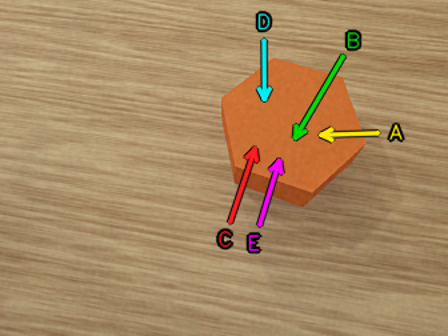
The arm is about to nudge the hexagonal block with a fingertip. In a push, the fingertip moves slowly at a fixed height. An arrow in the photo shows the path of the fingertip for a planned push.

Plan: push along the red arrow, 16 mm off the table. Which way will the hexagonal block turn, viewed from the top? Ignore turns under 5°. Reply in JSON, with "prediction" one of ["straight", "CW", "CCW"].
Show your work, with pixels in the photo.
The push goes from (230, 221) to (254, 149).
In the photo, it goes mostly up.
The center of mass is at (288, 130).
The push's line passes left of the center of mass.
Pushing up, left of the center of mass, turns it clockwise.
Answer: {"prediction": "CW"}
